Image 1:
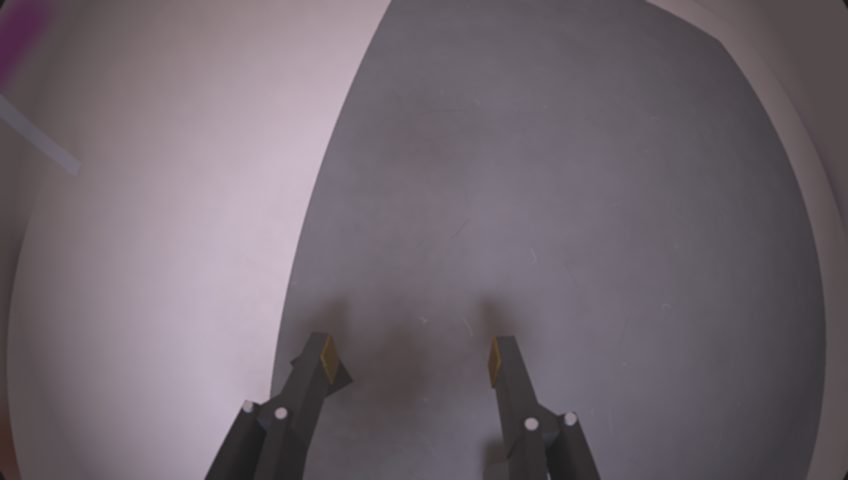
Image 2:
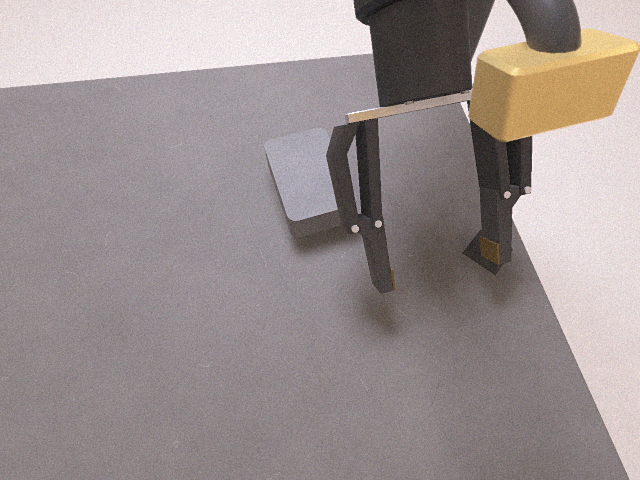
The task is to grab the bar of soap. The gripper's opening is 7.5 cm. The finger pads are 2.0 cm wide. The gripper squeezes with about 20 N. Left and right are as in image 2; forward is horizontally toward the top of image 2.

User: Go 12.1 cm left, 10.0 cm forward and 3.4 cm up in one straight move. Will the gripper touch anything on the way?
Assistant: No.
